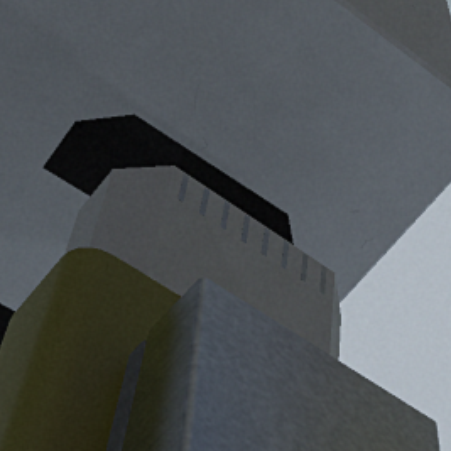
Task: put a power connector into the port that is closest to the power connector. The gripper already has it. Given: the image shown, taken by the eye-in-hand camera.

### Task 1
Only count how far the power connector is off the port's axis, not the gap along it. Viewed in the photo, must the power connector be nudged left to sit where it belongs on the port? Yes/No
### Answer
Yes

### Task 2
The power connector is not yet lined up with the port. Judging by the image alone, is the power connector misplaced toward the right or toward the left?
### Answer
Toward the right

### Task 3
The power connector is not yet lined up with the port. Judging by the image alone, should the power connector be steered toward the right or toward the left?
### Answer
Toward the left

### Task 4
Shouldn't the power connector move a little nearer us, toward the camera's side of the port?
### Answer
No

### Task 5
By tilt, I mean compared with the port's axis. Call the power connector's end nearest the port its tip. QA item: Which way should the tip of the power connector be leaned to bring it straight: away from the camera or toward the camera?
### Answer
The tip should be leaned 6° away from the camera.

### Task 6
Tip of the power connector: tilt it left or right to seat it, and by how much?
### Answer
Left by 3°

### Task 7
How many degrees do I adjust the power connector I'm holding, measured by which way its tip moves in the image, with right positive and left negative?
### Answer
-3°
